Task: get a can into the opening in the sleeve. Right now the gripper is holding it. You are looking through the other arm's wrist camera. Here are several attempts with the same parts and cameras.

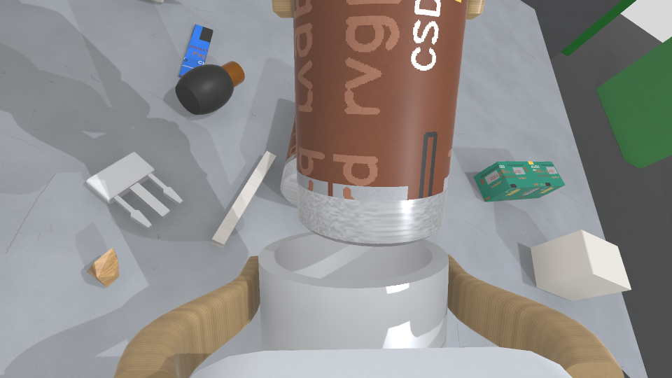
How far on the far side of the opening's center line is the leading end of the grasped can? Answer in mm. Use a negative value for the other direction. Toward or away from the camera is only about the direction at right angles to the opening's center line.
+7.2

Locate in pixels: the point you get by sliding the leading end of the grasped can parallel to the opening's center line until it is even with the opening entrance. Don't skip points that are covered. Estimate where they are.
(369, 245)

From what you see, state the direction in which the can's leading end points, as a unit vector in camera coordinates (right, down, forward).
[-0.01, 0.96, 0.27]

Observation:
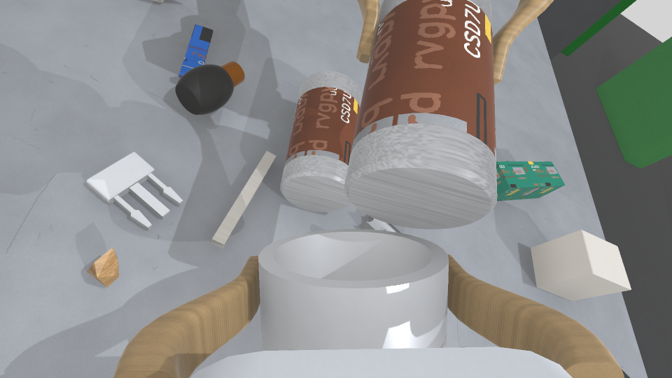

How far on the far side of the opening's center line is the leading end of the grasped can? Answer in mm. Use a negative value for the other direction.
+6.3

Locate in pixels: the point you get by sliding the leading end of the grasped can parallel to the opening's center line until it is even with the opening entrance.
(414, 247)

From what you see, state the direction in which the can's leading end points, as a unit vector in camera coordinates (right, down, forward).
[-0.19, 0.88, -0.43]

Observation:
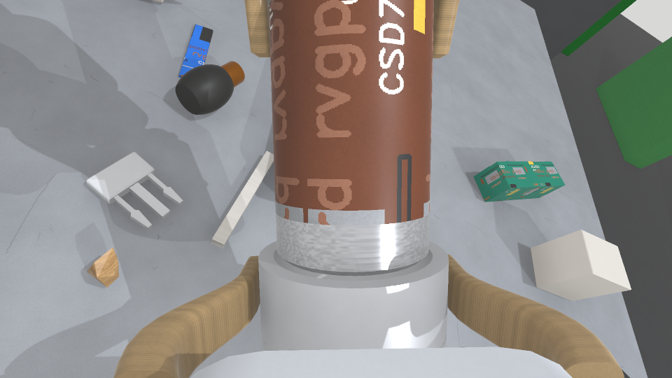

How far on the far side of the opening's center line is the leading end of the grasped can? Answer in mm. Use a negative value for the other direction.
0.0

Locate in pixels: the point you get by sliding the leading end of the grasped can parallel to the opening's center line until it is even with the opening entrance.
(352, 250)

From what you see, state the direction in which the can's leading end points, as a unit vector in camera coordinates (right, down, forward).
[0.01, 0.99, 0.11]

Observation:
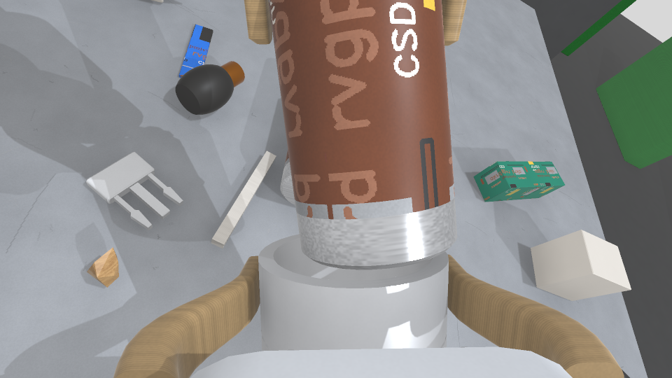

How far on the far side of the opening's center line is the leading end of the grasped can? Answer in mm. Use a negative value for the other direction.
-1.7

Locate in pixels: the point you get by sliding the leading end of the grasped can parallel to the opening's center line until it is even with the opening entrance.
(377, 252)

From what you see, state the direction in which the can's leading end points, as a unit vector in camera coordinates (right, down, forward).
[0.11, 0.99, 0.13]

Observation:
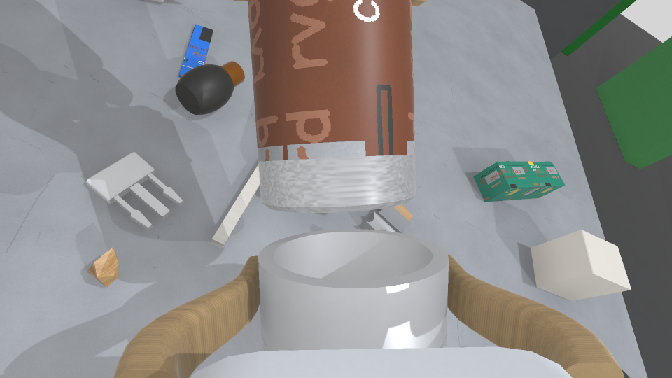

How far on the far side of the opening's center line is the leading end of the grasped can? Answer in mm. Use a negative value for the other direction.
-0.6

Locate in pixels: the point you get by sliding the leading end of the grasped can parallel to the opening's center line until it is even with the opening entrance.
(339, 251)

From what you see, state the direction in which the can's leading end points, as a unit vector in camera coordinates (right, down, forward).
[0.05, 0.99, 0.09]

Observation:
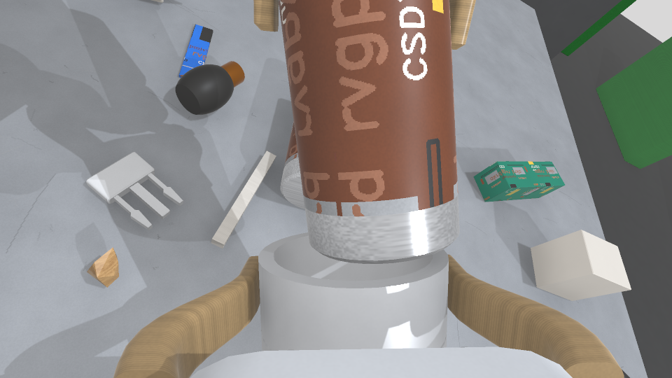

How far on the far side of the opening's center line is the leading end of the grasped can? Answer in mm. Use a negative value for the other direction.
+3.7

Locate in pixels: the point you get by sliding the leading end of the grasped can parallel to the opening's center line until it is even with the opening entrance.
(382, 248)

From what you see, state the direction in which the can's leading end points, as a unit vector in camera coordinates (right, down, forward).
[0.11, 0.98, 0.17]

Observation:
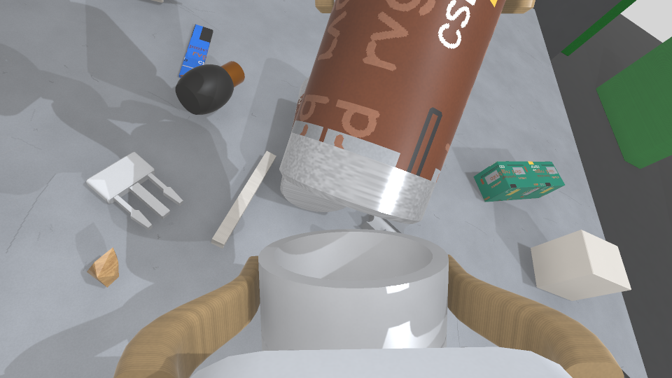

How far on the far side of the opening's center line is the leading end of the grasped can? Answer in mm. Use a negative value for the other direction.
+2.5

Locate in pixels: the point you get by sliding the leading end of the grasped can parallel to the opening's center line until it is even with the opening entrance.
(349, 248)

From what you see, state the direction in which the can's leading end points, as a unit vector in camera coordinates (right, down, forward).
[-0.33, 0.94, 0.09]

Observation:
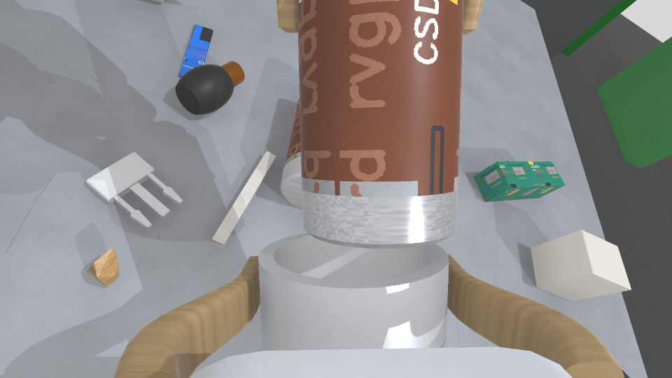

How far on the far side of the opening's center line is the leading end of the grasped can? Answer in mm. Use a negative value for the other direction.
+1.1

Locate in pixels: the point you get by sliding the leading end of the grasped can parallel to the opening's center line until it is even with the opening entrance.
(377, 249)

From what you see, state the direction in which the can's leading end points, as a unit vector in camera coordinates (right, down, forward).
[0.01, 0.99, 0.11]
